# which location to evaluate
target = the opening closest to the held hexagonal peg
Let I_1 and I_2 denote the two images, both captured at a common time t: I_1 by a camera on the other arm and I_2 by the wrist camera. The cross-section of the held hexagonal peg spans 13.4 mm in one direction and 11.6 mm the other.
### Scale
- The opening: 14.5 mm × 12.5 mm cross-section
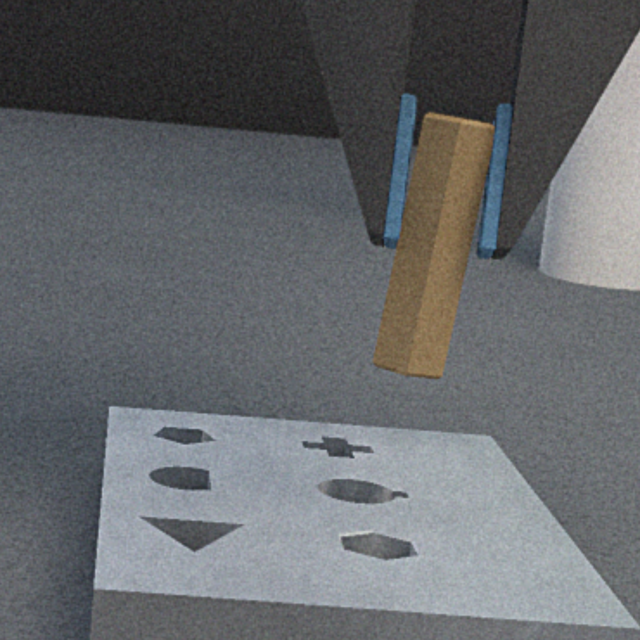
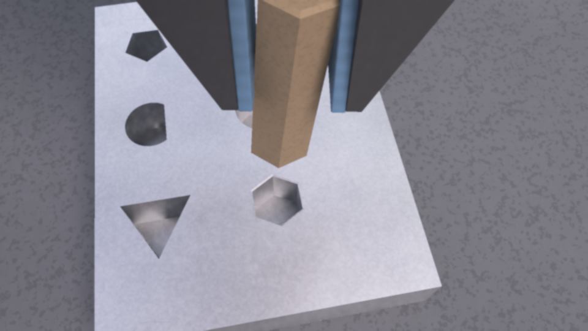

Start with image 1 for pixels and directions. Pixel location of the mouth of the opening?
(379, 544)
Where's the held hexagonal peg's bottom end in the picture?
(406, 370)
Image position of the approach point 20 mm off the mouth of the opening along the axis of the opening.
(392, 432)
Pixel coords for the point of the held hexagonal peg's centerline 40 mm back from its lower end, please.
(458, 130)
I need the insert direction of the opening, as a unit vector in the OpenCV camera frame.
[-0.08, 0.97, 0.24]
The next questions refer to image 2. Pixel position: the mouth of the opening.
(277, 199)
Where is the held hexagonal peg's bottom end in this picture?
(279, 142)
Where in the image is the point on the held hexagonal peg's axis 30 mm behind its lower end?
(292, 41)
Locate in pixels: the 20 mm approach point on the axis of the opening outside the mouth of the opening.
(275, 165)
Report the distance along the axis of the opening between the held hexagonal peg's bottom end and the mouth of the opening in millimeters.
30.8 mm
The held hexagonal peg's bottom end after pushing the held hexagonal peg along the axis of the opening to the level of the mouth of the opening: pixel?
(280, 199)
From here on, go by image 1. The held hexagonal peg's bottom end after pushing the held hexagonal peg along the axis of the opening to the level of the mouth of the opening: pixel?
(385, 545)
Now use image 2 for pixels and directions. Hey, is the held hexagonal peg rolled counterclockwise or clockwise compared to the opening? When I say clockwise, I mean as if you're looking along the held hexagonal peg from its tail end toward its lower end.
Clockwise
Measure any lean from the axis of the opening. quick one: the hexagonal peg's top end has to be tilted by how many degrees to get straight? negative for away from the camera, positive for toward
+2.7°
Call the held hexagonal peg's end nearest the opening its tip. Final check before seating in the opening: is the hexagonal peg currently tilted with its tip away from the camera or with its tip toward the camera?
It is tilted with its tip 2.7° toward the camera.
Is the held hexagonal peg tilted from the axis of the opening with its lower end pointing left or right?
Left
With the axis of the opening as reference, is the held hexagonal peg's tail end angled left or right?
Right
